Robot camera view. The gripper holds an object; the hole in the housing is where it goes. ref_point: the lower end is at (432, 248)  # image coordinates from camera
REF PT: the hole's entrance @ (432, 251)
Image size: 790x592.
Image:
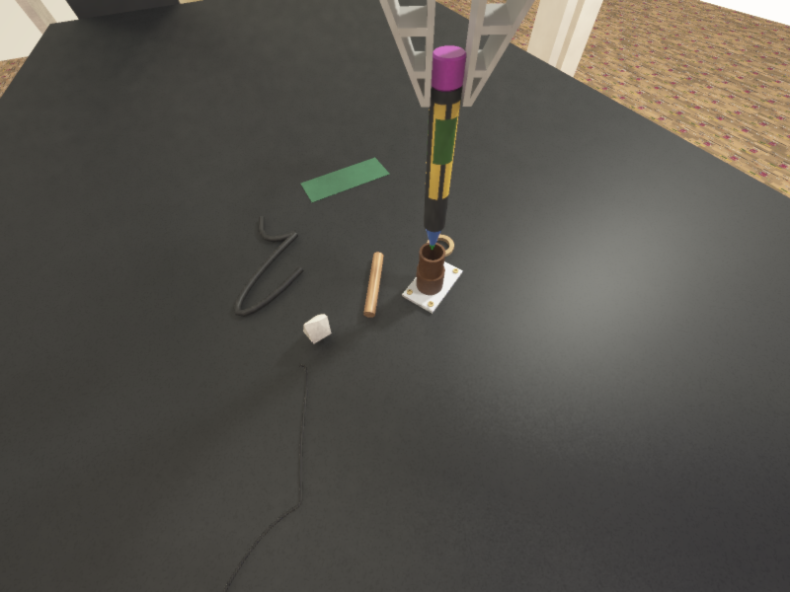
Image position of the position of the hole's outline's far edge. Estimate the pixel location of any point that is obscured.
(433, 243)

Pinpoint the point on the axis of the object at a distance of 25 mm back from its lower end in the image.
(433, 228)

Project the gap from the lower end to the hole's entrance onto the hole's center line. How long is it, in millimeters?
2.2 mm

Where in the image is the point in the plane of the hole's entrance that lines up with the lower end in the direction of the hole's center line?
(431, 250)

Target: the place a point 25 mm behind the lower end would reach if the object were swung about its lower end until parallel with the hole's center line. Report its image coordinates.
(433, 228)

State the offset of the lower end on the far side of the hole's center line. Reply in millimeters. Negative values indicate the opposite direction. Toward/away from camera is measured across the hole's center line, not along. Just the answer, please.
1.5
